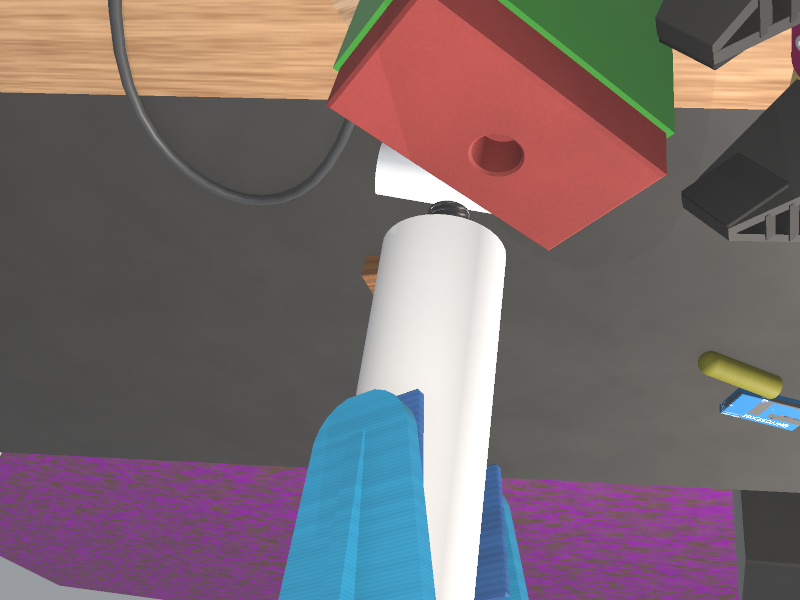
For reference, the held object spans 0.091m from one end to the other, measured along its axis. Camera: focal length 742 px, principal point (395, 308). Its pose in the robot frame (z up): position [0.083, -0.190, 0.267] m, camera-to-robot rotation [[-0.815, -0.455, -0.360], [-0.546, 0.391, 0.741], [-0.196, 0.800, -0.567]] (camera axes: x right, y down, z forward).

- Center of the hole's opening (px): (496, 155)
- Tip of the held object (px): (449, 213)
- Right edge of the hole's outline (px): (521, 160)
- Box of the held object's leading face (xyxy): [428, 199, 470, 226]
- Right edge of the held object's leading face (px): (469, 216)
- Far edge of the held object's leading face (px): (446, 226)
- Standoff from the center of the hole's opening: 10.0 mm
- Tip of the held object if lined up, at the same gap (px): (490, 187)
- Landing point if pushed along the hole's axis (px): (455, 182)
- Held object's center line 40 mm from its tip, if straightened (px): (417, 361)
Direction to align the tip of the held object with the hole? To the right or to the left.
Right
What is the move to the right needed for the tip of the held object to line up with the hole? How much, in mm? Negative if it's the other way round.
7.9
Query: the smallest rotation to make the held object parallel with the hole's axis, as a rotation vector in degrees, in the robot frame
[2, 5, 0]
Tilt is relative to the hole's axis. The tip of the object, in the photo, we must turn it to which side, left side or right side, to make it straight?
right
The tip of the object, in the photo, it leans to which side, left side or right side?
left
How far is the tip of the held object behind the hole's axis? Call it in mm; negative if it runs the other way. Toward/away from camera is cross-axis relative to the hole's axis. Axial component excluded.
10.4
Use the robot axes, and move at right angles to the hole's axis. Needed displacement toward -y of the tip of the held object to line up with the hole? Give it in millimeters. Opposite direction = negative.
12.9
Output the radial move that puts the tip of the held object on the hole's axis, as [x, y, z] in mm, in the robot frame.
[-1.5, -12.9, 0.0]
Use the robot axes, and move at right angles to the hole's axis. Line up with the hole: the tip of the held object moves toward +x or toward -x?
-x
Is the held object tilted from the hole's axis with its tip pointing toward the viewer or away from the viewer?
Toward
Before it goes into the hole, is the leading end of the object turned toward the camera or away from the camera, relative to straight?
toward
